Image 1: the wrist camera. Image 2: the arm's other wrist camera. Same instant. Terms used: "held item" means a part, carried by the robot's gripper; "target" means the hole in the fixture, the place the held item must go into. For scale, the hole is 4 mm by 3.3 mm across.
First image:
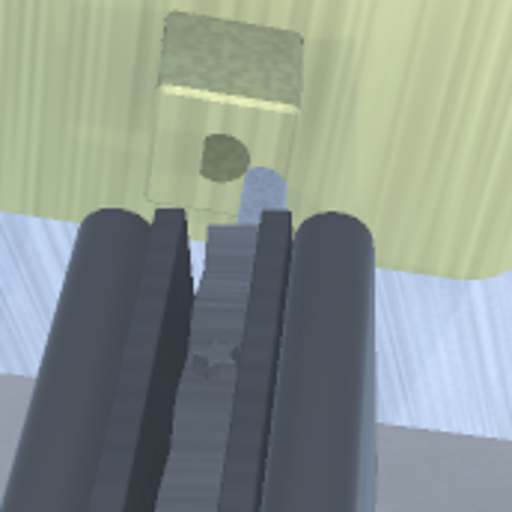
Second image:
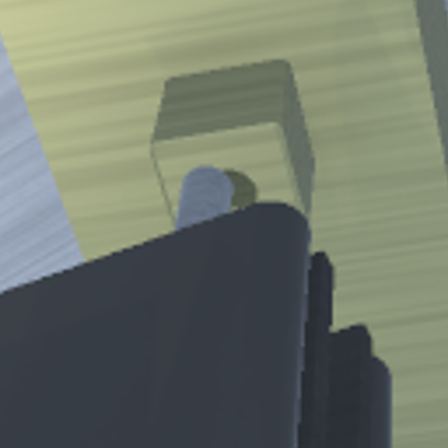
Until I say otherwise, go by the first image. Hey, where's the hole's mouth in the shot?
x=220, y=158
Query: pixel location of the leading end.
x=262, y=187
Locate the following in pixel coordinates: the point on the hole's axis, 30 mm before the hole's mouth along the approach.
x=194, y=464
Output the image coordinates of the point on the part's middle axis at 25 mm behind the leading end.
x=224, y=439
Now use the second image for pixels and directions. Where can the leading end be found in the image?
x=207, y=186
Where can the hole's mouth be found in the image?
x=230, y=193
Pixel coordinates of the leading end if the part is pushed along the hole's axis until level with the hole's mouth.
x=212, y=160
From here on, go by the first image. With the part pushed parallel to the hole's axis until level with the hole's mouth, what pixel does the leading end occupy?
x=263, y=158
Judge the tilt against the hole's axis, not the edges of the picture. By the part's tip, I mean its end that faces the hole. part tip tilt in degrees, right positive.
3.2
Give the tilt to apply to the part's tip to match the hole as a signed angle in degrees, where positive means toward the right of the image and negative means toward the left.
-3.2°
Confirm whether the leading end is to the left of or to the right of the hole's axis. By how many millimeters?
right, 3 mm
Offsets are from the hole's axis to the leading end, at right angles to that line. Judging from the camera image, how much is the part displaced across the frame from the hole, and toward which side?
3 mm toward the right
